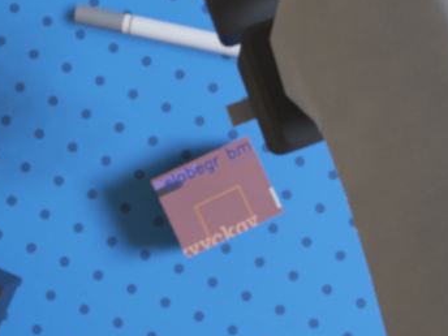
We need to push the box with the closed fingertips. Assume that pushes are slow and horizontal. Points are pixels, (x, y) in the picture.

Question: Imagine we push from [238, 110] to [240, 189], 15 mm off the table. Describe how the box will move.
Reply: It slides, and turns clockwise by about 30° (seen from above).
